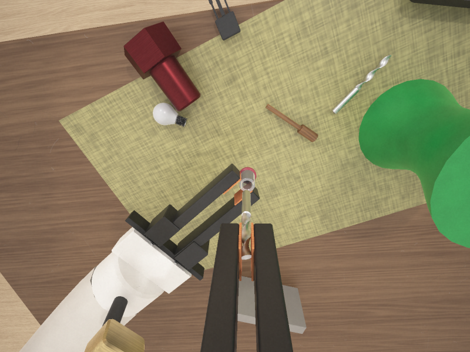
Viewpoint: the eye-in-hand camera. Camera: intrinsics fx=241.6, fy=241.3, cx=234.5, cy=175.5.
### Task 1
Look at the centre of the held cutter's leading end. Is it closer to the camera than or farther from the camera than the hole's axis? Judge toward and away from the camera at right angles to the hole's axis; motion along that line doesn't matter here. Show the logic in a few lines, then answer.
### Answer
Leading end at (246, 193), hole at (247, 185)
Gap along the axis ≈ 24.2 mm
Pushed straight in, it lands at (246, 180)
Its miss has a component of 4.6 px closer to the camera
Scale that way ≈ 0.94 px/mm
Offset = 4.6 / 0.94 = 4.9 mm
So: Closer
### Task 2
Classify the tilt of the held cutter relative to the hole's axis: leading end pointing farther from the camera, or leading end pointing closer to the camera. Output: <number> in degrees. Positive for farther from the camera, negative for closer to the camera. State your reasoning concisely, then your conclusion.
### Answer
If it were straight, the held cutter would be seen about 29° from end-on
It's seen about 29° from end-on
Its back end leans 29 - 29 = 0°
So: 0
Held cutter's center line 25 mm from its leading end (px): (246, 209)
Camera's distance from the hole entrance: 23.1 cm
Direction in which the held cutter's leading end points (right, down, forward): [0.04, -0.42, 0.91]
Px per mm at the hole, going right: 1.1
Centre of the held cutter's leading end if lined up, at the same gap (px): (246, 198)
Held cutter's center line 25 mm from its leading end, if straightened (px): (245, 209)
